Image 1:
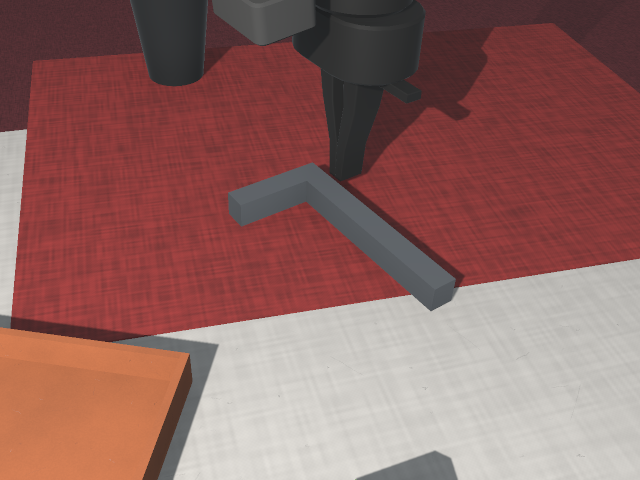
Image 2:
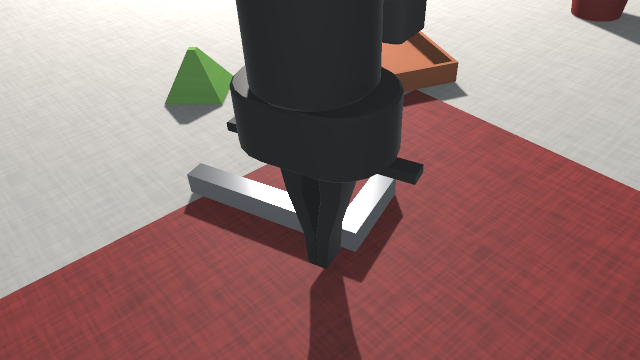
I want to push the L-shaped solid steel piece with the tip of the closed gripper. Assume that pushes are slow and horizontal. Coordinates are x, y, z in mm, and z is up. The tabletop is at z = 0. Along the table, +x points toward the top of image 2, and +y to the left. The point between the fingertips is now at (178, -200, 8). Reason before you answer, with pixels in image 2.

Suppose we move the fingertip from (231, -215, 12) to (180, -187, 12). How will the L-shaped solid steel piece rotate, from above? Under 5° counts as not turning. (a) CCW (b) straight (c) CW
Center of mass: (298, 203)
Path: (344, 195) to (302, 249)
Looking along the push, its line passes 28 mm left of the center of mass.
Pushing on the left turns it clockwise.
Answer: c
